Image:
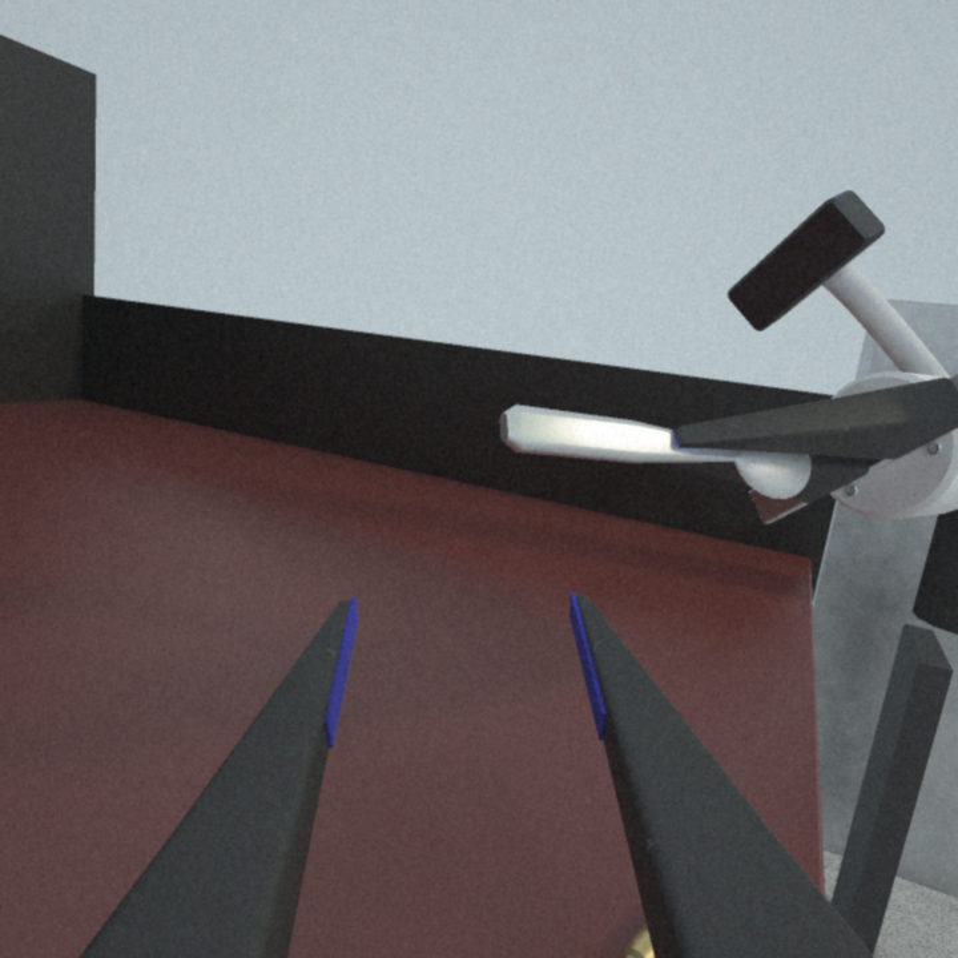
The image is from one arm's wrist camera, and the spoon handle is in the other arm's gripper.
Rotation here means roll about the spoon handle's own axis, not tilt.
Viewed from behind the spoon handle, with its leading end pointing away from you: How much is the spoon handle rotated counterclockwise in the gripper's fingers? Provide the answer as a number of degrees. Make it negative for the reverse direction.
15
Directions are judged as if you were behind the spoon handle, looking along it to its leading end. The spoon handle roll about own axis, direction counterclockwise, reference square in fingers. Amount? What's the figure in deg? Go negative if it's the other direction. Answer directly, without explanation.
15
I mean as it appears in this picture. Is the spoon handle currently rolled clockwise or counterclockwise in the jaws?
Clockwise
